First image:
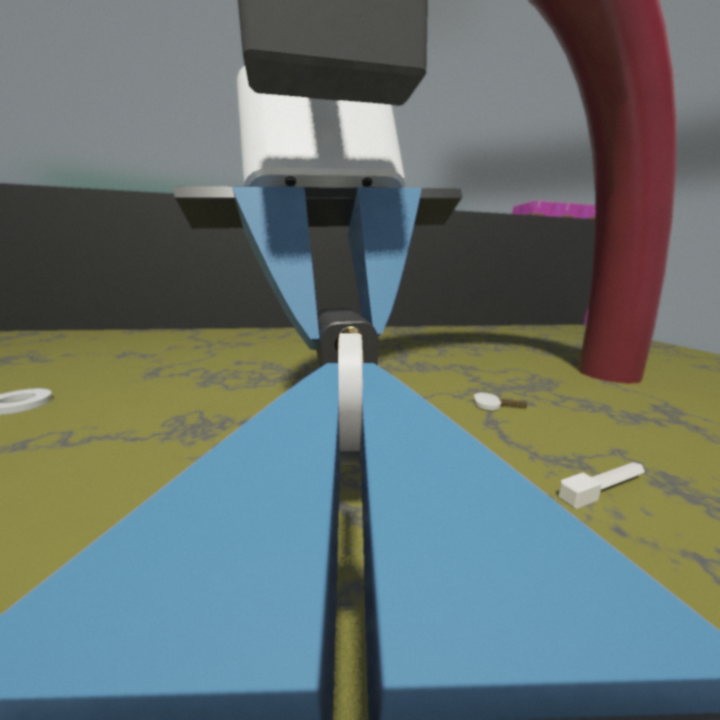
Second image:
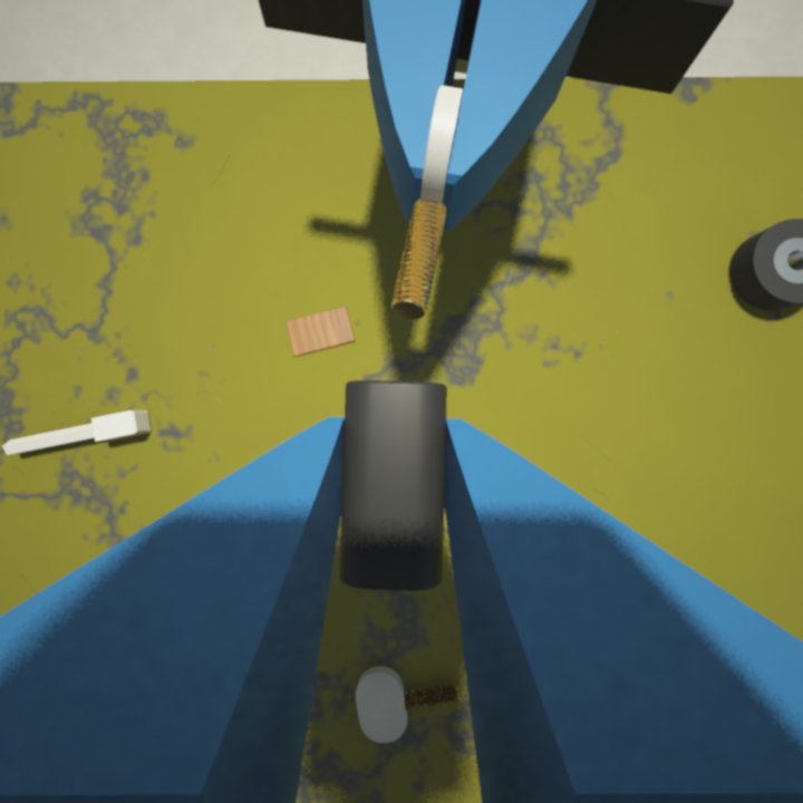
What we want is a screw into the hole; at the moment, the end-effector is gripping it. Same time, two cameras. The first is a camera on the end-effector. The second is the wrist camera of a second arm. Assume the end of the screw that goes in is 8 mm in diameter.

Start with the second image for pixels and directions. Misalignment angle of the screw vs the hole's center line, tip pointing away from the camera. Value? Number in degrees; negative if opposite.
-12.5
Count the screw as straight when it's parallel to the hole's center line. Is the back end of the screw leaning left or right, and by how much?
Right, 9.5°
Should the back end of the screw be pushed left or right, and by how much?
Left, 9.5°
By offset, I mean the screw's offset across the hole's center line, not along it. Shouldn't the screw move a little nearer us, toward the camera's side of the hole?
No
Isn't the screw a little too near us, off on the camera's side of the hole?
Yes
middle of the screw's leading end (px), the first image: (350, 336)
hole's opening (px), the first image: (345, 344)
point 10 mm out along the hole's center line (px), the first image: (349, 350)
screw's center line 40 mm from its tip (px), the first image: (350, 405)
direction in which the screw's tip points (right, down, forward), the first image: [-0.03, -0.48, 0.88]
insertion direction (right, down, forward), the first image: [-0.19, -0.27, 0.94]
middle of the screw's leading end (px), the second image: (408, 311)
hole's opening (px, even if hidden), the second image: (404, 384)
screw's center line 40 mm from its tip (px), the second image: (439, 165)
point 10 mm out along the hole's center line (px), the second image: (405, 341)
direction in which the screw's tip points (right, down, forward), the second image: [-0.19, 0.95, -0.25]
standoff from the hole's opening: 0.0155 m
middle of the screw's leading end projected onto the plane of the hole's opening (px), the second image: (406, 382)
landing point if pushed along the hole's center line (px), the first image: (343, 328)
